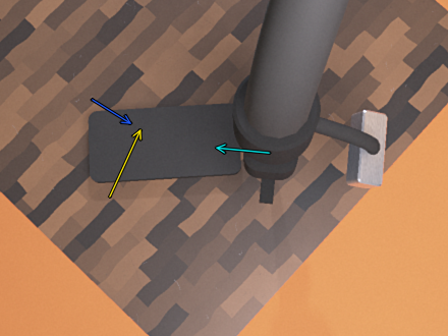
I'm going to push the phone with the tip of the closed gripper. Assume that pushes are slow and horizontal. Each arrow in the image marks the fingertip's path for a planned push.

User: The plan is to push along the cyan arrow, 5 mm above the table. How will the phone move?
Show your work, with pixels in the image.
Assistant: The push goes from (269, 152) to (216, 147).
In the image, it goes mostly left.
The center of mass is at (164, 143).
The push's line passes through the center of mass.
Pushing left, through the center of mass, slides it with almost no turn.
Answer: It slides along with almost no turn.
